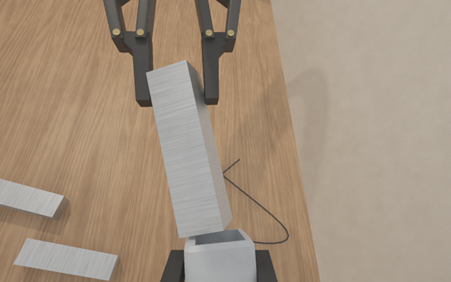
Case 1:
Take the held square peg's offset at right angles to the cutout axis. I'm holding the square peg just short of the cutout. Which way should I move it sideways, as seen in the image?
Right.
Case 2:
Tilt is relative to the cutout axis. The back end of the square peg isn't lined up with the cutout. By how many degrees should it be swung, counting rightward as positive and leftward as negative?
+9.1°
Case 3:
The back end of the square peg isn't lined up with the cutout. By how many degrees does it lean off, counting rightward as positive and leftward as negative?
-9.1°
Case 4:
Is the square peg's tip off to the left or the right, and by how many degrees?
The right, 9.1°
